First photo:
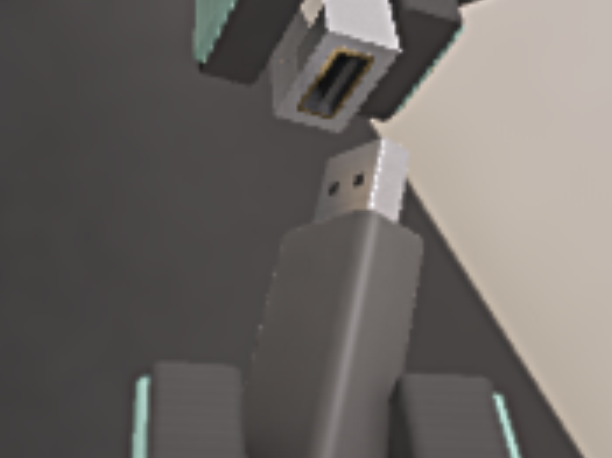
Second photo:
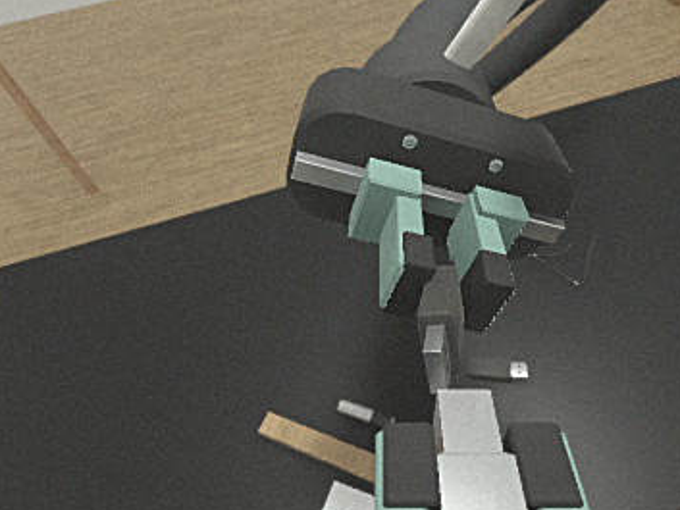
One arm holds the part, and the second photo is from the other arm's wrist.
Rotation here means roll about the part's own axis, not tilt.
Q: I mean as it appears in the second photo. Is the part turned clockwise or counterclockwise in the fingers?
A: Counterclockwise

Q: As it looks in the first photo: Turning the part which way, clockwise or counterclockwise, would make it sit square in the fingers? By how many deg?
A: Counterclockwise, 28°

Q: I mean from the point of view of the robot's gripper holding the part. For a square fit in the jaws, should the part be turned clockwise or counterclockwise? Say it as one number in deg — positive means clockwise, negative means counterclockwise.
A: -28

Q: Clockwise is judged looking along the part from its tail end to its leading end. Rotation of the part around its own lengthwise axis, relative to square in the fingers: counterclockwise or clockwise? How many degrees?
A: Clockwise, 28°
